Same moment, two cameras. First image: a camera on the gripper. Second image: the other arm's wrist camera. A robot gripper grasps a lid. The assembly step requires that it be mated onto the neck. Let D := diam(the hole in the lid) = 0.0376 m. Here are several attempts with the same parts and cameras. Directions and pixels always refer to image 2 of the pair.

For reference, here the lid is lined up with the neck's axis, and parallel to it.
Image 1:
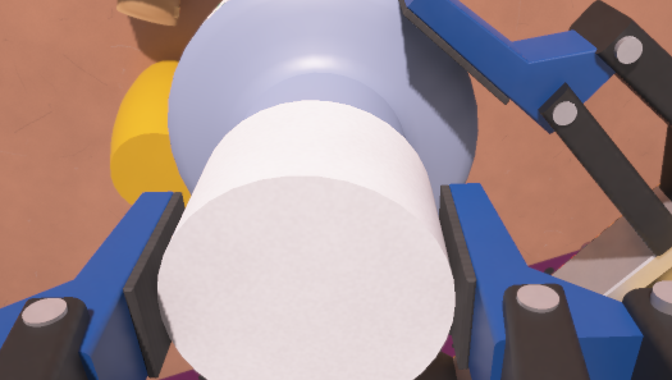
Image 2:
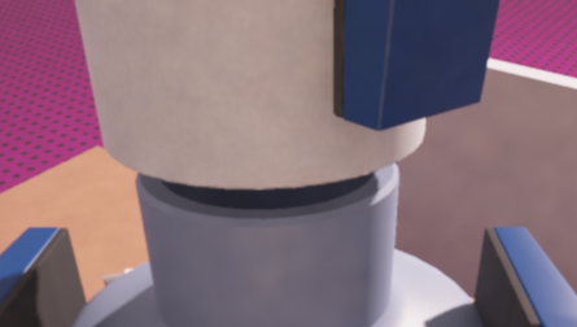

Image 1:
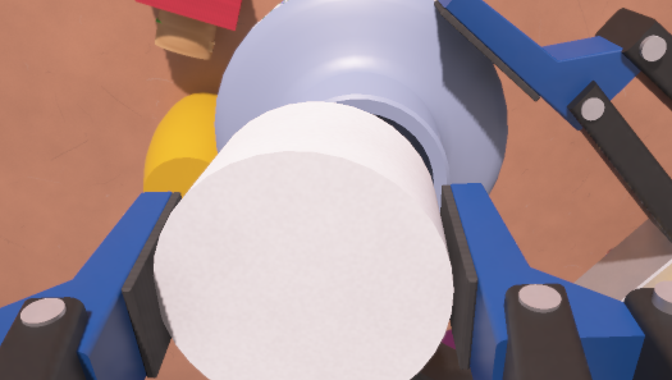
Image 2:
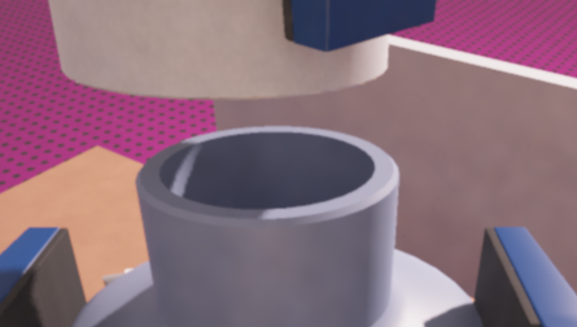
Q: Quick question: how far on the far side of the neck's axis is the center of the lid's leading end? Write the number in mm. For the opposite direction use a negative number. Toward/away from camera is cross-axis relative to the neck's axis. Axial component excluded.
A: 4.9

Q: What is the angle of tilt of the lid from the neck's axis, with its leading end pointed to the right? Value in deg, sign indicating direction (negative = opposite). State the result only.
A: -1
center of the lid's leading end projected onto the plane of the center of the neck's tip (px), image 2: [236, 154]

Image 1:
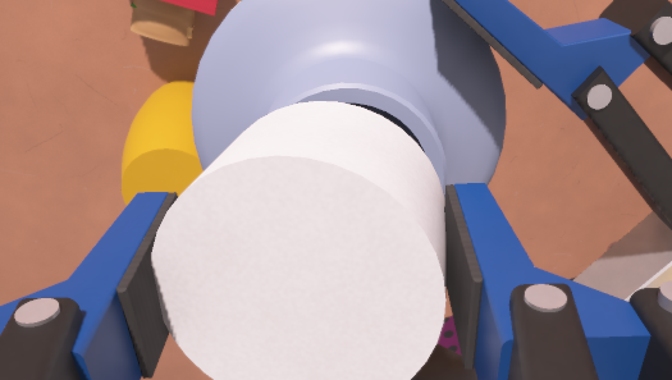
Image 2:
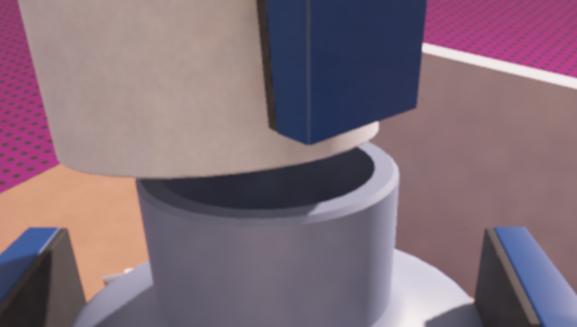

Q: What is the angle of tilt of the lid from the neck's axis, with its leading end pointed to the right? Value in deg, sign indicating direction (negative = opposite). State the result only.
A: 2
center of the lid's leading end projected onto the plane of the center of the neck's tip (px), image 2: [225, 165]

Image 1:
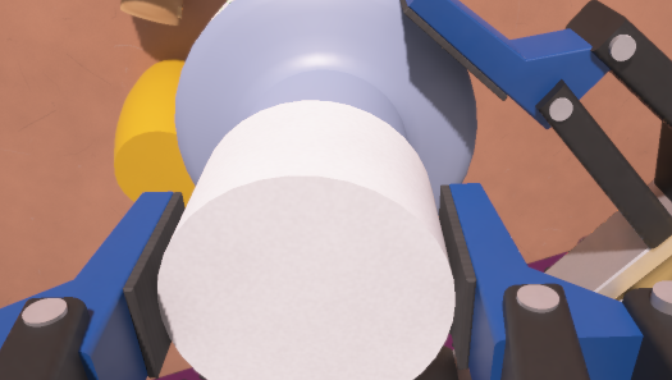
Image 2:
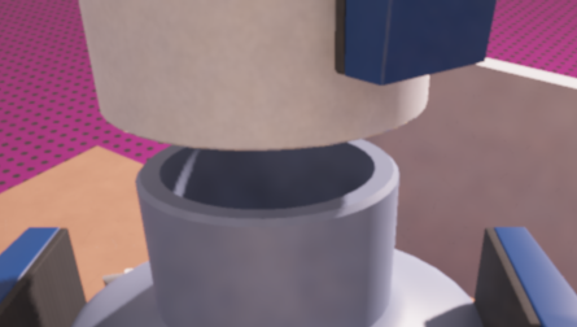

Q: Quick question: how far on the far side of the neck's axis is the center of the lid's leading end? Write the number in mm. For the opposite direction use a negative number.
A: 0.8

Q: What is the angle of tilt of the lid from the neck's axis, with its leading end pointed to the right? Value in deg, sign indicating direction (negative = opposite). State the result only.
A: 0
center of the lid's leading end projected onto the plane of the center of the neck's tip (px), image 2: [269, 162]
